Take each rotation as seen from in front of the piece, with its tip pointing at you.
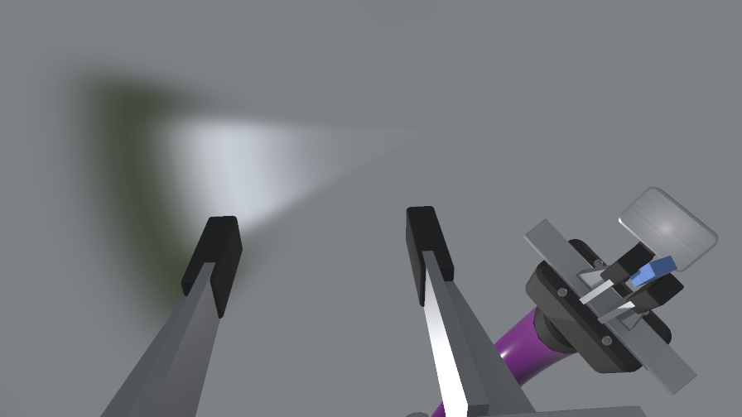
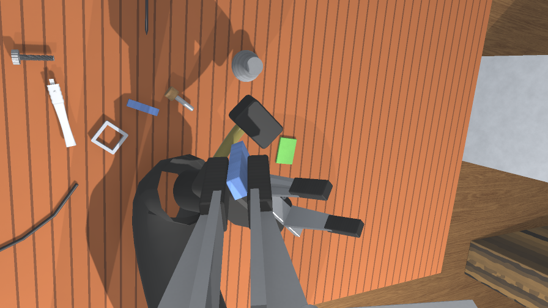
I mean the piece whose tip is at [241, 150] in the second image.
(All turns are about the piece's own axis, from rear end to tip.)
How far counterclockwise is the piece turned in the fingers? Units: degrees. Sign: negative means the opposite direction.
-20
